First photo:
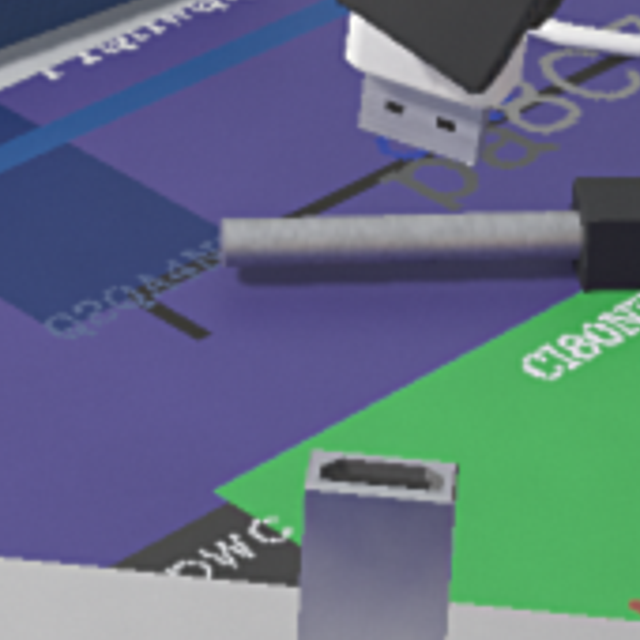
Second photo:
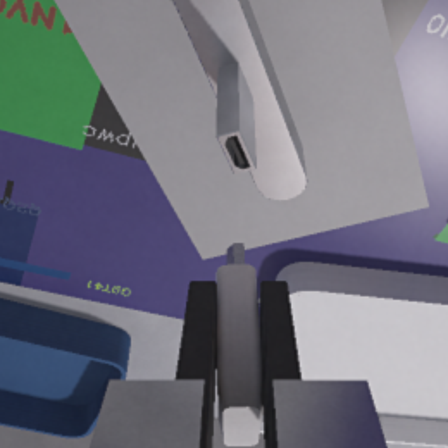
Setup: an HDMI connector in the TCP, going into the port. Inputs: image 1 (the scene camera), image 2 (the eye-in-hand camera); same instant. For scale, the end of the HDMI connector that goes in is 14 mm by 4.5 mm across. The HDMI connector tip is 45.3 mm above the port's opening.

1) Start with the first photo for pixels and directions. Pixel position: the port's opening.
[382, 473]

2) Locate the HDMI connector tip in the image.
[423, 139]

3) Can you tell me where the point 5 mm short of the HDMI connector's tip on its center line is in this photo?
[428, 101]

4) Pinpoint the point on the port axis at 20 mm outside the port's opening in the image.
[390, 329]

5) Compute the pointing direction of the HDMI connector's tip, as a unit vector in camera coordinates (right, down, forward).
[-0.07, 0.85, 0.52]

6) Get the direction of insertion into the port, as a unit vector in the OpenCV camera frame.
[-0.02, 0.88, 0.48]

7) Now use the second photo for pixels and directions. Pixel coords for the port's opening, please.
[236, 153]

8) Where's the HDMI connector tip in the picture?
[235, 261]

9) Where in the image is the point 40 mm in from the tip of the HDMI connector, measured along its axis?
[240, 404]

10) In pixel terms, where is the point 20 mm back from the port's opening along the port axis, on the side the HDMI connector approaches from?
[237, 198]

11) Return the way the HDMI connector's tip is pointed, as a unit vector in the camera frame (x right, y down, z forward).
[-0.03, -0.55, 0.83]

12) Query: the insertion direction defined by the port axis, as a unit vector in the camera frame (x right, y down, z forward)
[-0.01, -0.61, 0.79]

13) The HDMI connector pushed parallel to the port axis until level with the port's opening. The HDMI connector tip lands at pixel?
[234, 147]

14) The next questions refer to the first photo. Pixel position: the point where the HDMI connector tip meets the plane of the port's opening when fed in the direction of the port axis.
[402, 476]

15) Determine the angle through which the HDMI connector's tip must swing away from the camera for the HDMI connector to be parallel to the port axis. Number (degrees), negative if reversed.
-3

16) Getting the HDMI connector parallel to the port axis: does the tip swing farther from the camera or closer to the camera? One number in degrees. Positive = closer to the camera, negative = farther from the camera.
3

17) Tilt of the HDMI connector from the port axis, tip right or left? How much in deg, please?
left, 3 degrees

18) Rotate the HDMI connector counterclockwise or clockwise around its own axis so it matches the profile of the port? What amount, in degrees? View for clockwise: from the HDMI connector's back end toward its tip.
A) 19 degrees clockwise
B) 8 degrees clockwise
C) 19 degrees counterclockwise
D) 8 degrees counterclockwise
C

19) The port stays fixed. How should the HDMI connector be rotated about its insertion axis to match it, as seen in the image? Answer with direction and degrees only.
counterclockwise 19 degrees

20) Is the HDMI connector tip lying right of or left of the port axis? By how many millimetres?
right, 2.4 mm

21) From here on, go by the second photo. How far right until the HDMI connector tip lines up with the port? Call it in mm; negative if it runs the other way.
0.7

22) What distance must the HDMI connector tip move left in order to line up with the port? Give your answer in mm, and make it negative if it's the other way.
-0.7
